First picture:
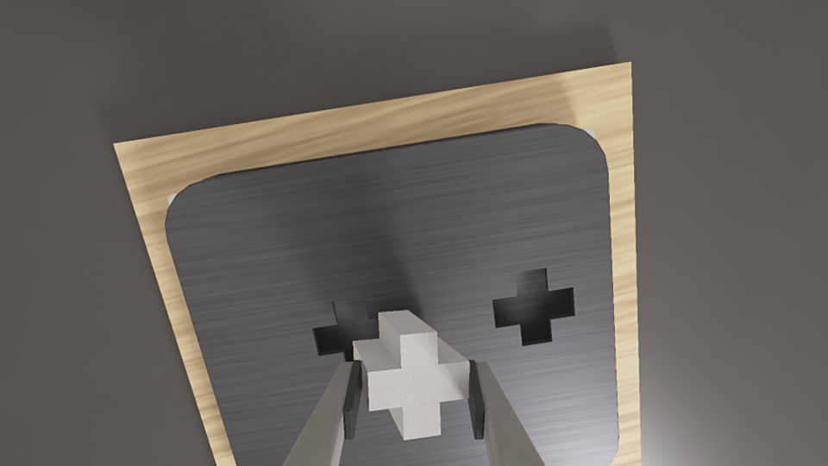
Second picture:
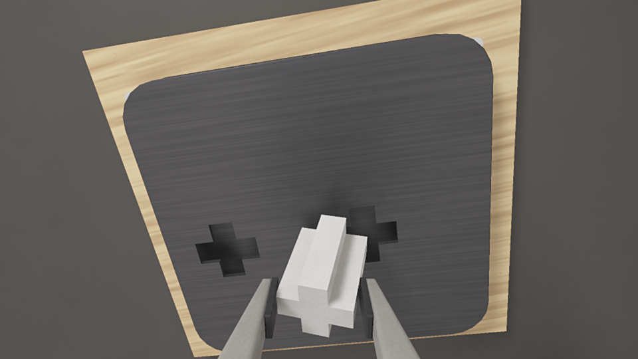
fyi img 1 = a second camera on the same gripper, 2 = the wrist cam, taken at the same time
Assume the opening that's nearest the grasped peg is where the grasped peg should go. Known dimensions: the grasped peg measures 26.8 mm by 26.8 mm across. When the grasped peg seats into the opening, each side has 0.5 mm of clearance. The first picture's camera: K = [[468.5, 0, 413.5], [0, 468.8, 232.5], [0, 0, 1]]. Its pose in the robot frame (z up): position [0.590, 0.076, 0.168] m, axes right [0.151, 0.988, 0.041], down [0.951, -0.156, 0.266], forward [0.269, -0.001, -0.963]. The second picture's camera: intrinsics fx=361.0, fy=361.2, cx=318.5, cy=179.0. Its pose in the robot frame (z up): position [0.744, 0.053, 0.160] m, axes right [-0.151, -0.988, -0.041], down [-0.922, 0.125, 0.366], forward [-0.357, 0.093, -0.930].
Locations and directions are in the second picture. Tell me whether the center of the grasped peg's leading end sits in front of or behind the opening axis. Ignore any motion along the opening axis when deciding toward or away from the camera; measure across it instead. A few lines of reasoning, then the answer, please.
The second picture: leading end at (334, 240), opening at (365, 235)
The first picture: leading end at (394, 352), opening at (355, 336)
Let g be the gap along the axis, d the offset away from the second picture's camera, and s the offset to the right in the second picture
s ≈ -13.1 mm
In the second picture it looks 0.4 mm out along the axis: 0.51 g + 0.86 d + 0.07 s = 0.4
In the first picture it looks 3.2 mm out along the axis: 0.47 g - 0.85 d + 0.24 s = 3.2
Solving: g = 7.8 mm, d = -3.1 mm
Final answer: In front
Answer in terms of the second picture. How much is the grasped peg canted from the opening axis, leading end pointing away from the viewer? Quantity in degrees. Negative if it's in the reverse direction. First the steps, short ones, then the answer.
Leading end at (334, 240)
30 mm back along its center line: (316, 302)
If it were straight, that would be at (334, 287)
The difference has a component of 16.9 px away from the viewer
At about 2.4 px/mm, that's 16.9 / 2.4 = 7.0 mm
Its back end leans asin(7.0 / 30) = 13° that way, so its leading end points toward the viewer
Final answer: -13
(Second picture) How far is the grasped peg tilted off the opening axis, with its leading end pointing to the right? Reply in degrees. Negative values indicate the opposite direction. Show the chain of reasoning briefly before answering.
Leading end at (334, 240)
30 mm back along its center line: (316, 302)
If it were straight, that would be at (334, 287)
The difference has a component of 19.2 px to the left
At about 2.93 px/mm, that's 19.2 / 2.93 = 6.6 mm
Its back end leans asin(6.6 / 30) = 13° that way, so its leading end points to the right
Final answer: 13
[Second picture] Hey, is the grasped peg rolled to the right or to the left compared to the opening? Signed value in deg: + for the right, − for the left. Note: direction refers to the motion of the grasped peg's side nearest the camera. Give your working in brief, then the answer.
Across its leading end, its midline runs from (302, 236) to (366, 245)
Matched to the opening, that would run from (303, 239) to (366, 241)
So it's rolled about 9° to the right
Final answer: 9
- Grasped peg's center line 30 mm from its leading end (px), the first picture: (416, 380)
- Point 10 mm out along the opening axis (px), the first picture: (353, 351)
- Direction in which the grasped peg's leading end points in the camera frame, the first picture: [-0.23, 0.00, 0.97]
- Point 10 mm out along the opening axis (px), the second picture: (367, 248)
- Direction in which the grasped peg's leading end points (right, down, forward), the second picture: [0.23, -0.58, 0.78]
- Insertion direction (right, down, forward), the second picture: [0.04, -0.37, 0.93]
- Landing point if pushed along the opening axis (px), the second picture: (334, 231)
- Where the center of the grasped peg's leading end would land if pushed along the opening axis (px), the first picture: (394, 340)
